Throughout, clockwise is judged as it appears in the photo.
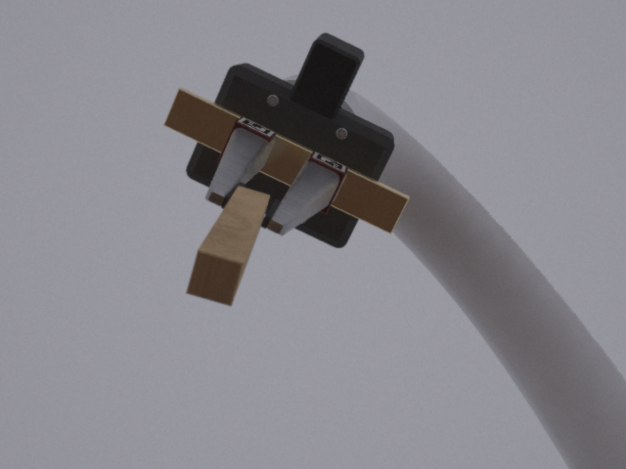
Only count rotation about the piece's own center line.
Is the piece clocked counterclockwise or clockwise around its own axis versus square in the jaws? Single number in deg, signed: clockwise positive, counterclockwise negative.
-9
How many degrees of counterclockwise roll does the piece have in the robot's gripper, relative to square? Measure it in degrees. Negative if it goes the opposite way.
9
